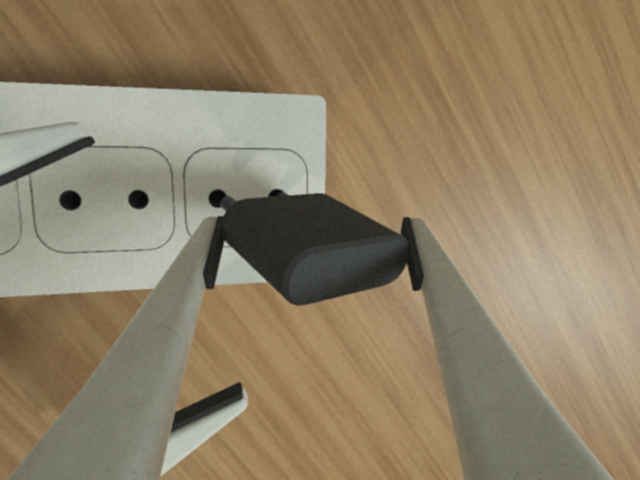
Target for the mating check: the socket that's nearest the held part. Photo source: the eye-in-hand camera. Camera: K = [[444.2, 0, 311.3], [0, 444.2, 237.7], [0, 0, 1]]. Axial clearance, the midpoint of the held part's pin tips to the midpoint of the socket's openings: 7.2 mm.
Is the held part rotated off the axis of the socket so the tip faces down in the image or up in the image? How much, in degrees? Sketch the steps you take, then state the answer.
Tip at (255, 200)
30 mm back along its center line: (308, 237)
If it were straight, that would be at (268, 210)
The difference has a component of 30.1 px down in the image
At about 3.93 px/mm, that's 30.1 / 3.93 = 7.7 mm
Its rear end leans asin(7.7 / 30) = 15° that way, so its tip points up in the image
So: 15 degrees up
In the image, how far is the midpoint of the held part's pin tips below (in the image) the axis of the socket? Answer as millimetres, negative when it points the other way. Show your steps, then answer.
Tip at (255, 200), socket at (248, 198)
Gap along the axis ≈ 7.2 mm
Pushed straight in, it lands at (252, 198)
Its miss has a component of 0.3 px down in the image
Scale that way ≈ 3.09 px/mm
Offset = 0.3 / 3.09 = 0.1 mm
So: 0.1
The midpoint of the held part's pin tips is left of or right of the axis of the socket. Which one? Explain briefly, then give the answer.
Tip at (255, 200), socket at (248, 198)
Gap along the axis ≈ 7.2 mm
Pushed straight in, it lands at (252, 198)
Its miss has a component of 4.7 px right
Scale that way ≈ 3.1 px/mm
Offset = 4.7 / 3.1 = 1.5 mm
So: Right
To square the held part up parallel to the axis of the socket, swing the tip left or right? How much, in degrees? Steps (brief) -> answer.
Tip at (255, 200)
30 mm back along its center line: (308, 237)
If it were straight, that would be at (268, 210)
The difference has a component of 41.4 px right
At about 3.91 px/mm, that's 41.4 / 3.91 = 10.6 mm
Its rear end leans asin(10.6 / 30) = 21° that way, so its tip points left
So: 21 degrees right
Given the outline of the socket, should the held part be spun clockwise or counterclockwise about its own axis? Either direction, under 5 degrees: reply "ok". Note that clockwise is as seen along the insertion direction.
ok
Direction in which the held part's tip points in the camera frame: [-0.55, -0.39, 0.74]
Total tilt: 26 degrees
